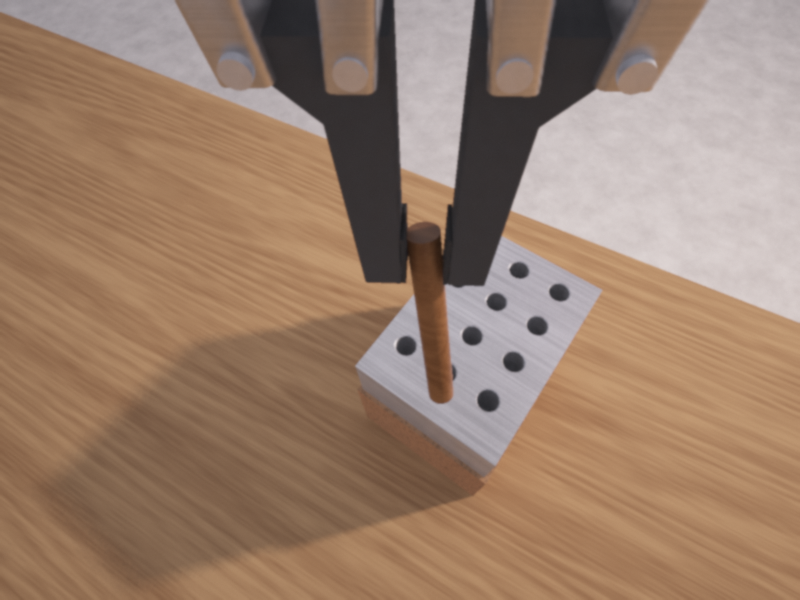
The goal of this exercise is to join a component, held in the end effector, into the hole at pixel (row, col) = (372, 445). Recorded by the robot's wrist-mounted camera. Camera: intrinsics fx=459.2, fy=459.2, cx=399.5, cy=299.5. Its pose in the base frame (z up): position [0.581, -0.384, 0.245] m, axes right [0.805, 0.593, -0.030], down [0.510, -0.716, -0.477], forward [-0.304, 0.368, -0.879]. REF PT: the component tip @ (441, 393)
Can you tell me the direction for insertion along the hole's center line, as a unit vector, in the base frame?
[0.00, 0.00, -1.00]
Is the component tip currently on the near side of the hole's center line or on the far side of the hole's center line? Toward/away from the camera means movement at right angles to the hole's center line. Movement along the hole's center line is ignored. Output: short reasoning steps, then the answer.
Lower end at (441, 393), hole at (445, 372)
Gap along the axis ≈ 22.8 mm
Pushed straight in, it lands at (438, 411)
Its miss has a component of 40.4 px to the near side
Scale that way ≈ 2.58 px/mm
Offset = 40.4 / 2.58 = 15.7 mm
So: Near side
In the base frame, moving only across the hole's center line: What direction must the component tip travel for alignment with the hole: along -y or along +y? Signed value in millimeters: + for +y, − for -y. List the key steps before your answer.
Move right ≈ 0.4 mm, along [0.91, 0.42, 0.00]
Move to the far side ≈ 15.7 mm, along [-0.42, 0.91, 0.00]
y: 0.4 × 0.42 + 15.7 × 0.91 = 14.5 mm
So: 14.5
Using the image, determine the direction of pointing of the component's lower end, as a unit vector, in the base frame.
[0.25, -0.17, -0.95]
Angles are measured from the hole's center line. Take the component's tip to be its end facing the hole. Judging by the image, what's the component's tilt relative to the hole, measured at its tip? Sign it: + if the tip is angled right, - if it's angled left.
9°
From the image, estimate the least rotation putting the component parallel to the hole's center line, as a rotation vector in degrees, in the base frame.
[10, 14, 0]
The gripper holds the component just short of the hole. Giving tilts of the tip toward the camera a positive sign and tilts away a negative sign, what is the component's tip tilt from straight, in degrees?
+15°
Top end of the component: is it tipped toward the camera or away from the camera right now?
away
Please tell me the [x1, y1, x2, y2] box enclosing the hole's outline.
[434, 361, 456, 382]
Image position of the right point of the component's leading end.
(453, 394)
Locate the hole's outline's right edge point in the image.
(456, 374)
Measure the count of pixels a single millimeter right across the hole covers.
2.6
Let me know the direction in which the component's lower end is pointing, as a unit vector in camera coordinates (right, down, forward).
[0.13, 0.70, 0.70]
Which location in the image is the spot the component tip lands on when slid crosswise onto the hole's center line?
(449, 349)
